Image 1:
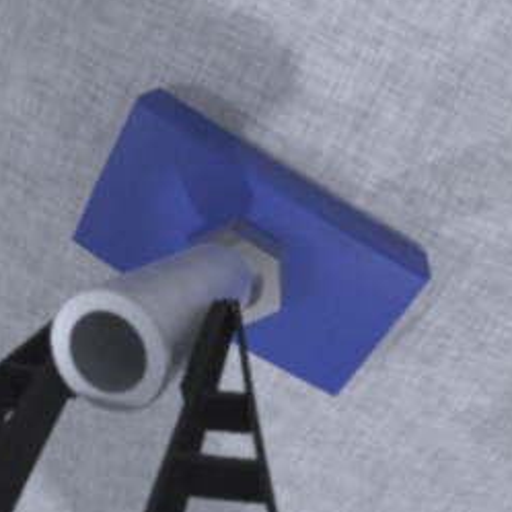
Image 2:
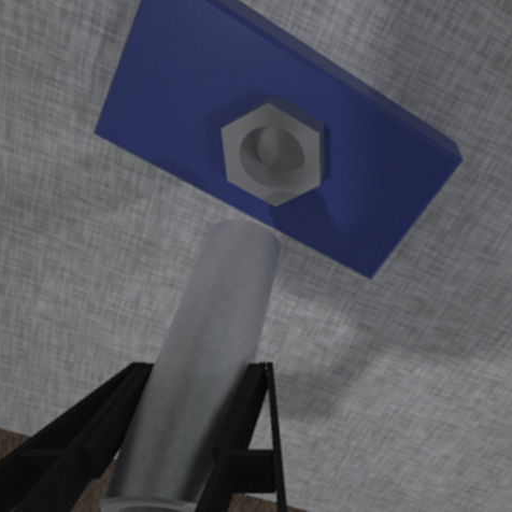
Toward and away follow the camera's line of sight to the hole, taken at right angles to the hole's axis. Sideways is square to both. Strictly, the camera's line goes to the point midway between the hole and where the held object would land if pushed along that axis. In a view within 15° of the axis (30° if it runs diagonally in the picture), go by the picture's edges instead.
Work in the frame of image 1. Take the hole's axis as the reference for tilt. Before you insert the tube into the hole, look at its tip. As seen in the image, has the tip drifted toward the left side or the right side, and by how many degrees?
The right side, 7 degrees
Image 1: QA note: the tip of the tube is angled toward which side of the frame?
Right
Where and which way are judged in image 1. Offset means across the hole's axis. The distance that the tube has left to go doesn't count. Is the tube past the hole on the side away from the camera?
No
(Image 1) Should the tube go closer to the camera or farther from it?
Farther
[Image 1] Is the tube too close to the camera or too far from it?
Too close
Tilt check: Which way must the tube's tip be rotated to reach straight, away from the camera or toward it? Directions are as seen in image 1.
The tip must be rotated 16° toward the camera.
